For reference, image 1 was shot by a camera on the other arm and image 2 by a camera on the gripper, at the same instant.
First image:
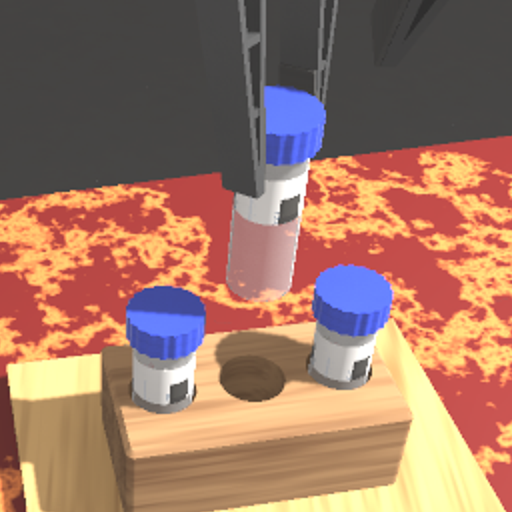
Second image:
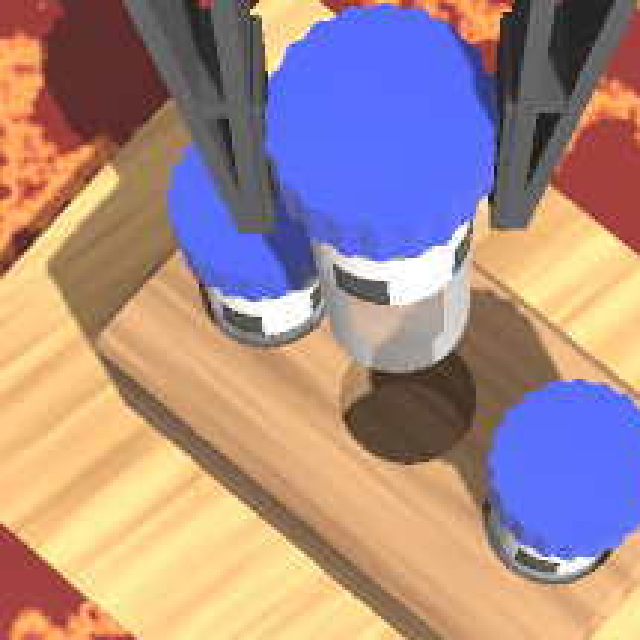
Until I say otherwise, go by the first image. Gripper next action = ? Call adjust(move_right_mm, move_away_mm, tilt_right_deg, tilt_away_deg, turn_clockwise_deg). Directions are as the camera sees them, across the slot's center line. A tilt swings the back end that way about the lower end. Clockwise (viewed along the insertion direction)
adjust(1.5, 1.5, 0, 3, 0)
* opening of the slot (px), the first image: (252, 378)
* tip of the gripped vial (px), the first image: (258, 282)
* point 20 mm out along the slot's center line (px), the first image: (257, 330)
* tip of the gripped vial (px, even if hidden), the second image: (398, 305)
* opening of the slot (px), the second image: (408, 398)
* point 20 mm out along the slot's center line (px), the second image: (410, 357)
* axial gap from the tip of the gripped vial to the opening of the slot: 39.7 mm
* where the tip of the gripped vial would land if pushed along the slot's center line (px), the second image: (395, 394)
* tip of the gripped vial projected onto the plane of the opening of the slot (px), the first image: (247, 380)
